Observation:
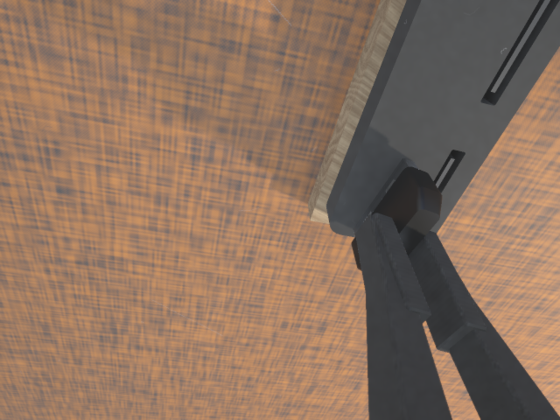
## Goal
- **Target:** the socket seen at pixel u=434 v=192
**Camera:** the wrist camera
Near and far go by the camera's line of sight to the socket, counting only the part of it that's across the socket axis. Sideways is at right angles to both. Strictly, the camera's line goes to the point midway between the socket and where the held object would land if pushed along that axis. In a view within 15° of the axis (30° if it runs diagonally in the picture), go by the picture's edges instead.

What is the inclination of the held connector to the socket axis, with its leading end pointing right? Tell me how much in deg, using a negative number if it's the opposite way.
0.0

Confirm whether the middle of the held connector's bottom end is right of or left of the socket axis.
Left

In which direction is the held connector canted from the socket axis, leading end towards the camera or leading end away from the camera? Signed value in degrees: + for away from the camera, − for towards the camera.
0.0

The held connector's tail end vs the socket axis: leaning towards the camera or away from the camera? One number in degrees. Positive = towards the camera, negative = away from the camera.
0.0

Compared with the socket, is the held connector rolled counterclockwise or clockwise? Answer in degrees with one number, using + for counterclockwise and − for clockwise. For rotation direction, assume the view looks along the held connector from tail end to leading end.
-9.0

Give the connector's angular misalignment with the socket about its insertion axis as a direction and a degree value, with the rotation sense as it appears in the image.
clockwise 9.0 deg

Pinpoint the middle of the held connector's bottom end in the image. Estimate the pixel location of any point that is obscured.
(381, 197)

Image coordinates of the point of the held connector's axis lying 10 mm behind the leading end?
(388, 214)

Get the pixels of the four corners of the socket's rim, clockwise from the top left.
(452, 149), (466, 152), (419, 229), (407, 226)

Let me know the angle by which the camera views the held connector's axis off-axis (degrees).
38.9°

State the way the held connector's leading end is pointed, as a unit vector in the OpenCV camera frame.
[-0.02, -0.61, 0.79]

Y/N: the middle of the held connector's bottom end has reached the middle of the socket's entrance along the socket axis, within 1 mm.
Yes

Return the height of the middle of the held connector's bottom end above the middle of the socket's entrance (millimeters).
0 mm

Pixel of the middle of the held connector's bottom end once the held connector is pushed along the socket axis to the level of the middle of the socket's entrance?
(381, 197)

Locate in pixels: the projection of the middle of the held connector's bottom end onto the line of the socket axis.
(434, 192)
